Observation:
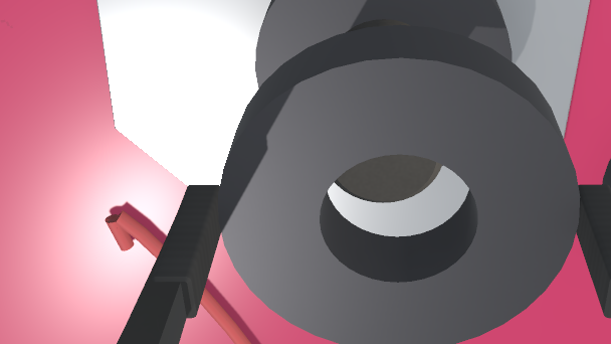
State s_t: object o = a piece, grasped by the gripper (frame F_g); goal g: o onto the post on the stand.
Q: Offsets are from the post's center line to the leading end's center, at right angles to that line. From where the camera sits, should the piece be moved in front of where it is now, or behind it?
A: behind
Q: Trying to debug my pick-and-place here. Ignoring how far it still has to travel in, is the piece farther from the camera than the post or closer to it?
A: Closer
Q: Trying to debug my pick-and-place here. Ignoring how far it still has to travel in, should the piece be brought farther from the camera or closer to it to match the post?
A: Farther
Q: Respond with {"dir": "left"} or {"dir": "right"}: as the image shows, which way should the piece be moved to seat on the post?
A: {"dir": "left"}
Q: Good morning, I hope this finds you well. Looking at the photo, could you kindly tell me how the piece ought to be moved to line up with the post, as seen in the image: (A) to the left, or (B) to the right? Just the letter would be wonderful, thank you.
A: A
